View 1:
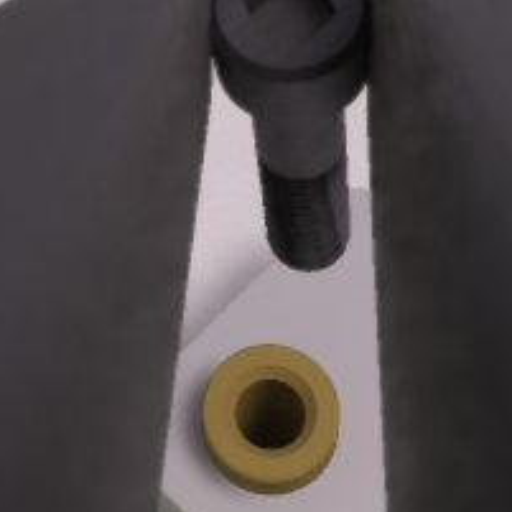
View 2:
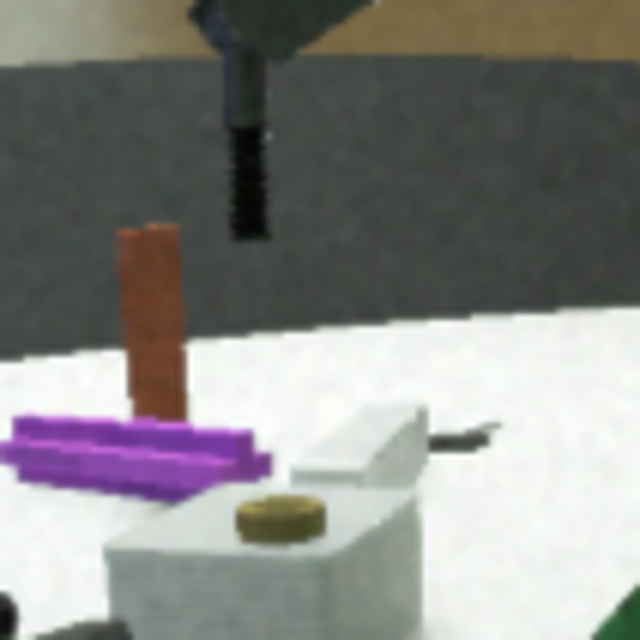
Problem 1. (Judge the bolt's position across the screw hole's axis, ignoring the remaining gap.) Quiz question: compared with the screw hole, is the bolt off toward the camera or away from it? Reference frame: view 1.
Away from it

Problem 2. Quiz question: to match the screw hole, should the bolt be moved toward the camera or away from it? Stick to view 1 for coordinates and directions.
Toward it

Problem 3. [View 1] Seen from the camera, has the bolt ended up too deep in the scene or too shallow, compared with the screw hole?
Too deep

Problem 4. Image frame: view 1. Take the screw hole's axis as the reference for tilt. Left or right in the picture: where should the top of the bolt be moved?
Right

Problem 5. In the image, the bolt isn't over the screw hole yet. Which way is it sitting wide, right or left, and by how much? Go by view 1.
Right, 3.0 mm

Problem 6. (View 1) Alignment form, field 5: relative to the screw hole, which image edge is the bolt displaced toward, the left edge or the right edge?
Right edge

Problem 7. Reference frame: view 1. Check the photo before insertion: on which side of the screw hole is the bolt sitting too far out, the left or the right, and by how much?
The right, 3.0 mm
